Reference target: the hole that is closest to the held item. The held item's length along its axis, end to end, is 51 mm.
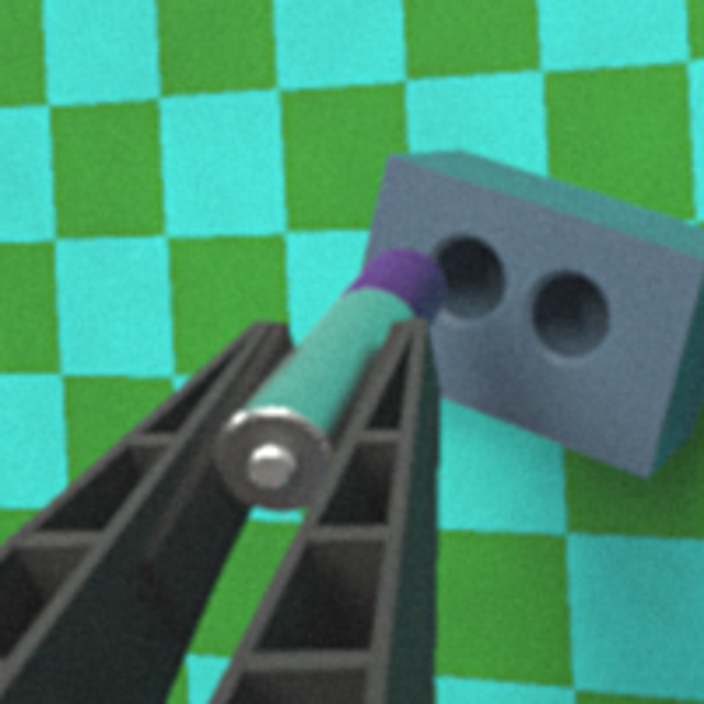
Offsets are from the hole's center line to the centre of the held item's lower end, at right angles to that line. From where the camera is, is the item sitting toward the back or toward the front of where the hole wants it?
front
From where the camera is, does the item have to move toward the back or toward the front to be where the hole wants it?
back
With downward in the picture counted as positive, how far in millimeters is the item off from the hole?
-2.1 mm
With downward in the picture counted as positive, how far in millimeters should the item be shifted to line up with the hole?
+2.1 mm
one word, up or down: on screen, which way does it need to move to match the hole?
down
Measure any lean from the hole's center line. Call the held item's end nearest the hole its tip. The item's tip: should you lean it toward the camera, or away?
toward
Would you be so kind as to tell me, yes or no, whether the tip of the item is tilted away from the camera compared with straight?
Yes
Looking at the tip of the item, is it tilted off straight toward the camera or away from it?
Away
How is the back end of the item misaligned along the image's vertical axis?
Tilted down
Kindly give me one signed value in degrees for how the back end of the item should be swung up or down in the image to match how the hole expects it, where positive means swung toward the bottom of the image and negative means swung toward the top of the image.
-19°
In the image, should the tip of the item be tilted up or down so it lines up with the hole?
down
